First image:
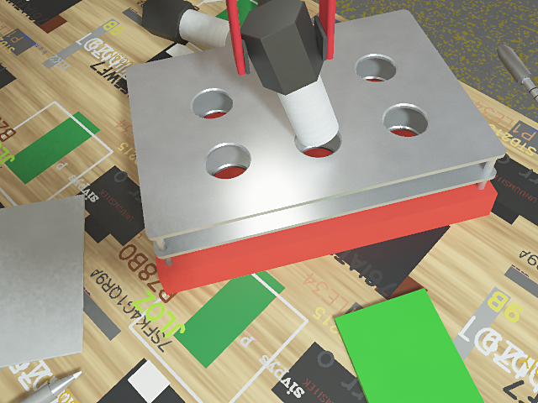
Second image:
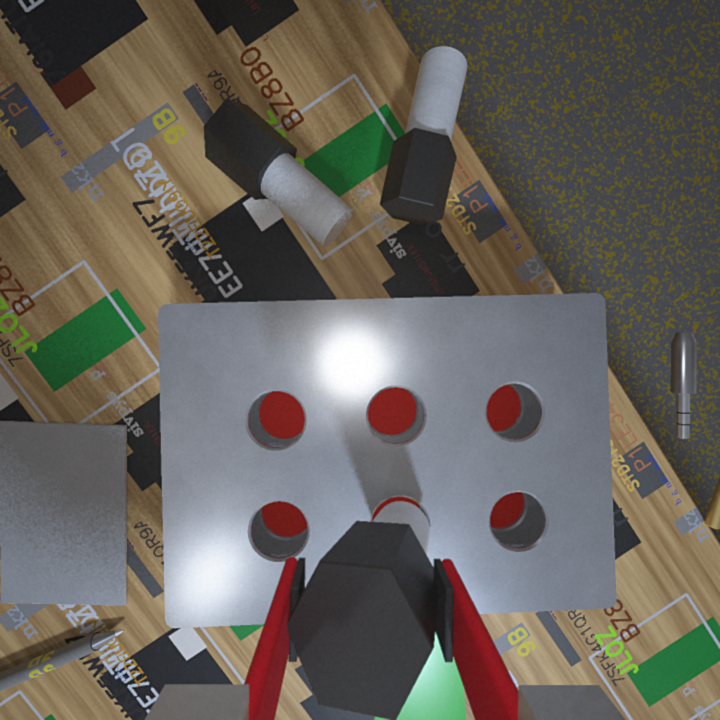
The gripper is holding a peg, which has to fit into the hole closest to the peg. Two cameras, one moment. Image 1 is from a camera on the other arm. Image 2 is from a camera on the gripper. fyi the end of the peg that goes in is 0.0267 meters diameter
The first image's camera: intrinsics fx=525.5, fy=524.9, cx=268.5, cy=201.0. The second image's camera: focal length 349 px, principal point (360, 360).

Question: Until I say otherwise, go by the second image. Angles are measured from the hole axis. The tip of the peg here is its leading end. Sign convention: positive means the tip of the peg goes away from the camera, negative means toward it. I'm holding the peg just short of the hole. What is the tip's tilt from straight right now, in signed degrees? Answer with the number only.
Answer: 13
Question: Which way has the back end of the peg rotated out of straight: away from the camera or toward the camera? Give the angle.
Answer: Toward the camera, 13°
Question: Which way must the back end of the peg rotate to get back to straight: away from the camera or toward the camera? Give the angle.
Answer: Away from the camera, 13°
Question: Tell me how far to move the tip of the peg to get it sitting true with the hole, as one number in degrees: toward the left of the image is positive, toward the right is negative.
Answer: 13°
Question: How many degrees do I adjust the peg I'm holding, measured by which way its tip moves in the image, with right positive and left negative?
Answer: -13°
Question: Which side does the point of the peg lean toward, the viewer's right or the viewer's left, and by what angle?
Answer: The viewer's right, 13°
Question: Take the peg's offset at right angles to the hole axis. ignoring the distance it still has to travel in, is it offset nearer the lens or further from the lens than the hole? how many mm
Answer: nearer the lens, 1 mm
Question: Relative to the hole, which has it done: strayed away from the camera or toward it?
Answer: toward
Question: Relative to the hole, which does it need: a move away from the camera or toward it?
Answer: away
